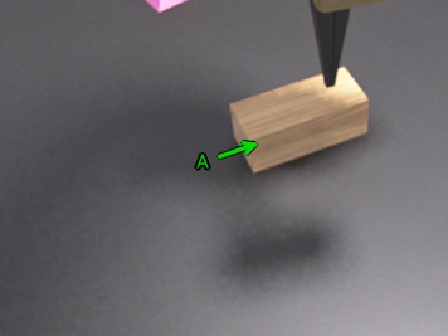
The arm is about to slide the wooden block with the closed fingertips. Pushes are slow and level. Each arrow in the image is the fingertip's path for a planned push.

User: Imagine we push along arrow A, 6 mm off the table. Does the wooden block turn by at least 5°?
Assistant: No.
